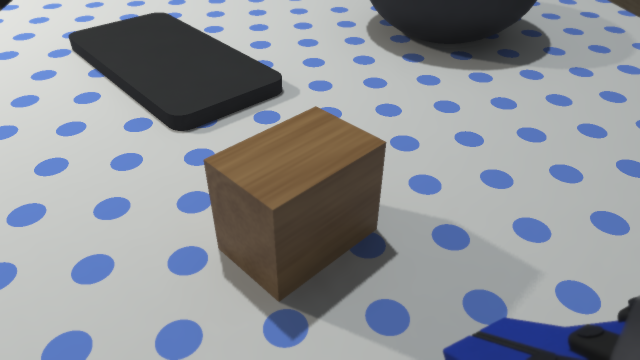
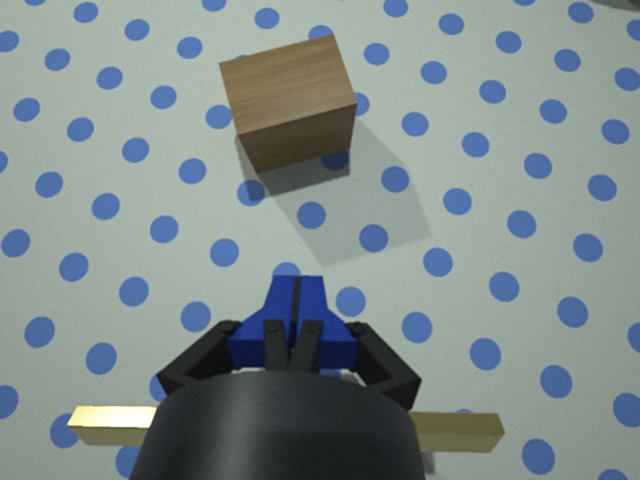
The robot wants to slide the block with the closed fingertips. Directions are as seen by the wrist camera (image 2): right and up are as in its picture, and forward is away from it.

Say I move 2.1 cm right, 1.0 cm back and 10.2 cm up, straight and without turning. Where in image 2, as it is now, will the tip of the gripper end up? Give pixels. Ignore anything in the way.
(353, 24)

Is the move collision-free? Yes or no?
Yes

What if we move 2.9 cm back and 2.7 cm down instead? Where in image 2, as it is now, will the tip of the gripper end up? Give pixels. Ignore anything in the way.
(293, 386)

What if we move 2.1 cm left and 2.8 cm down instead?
(246, 359)

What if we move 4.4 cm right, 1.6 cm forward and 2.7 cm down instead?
(399, 343)

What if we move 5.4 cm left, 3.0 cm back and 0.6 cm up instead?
(125, 282)

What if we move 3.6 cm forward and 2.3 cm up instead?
(303, 233)
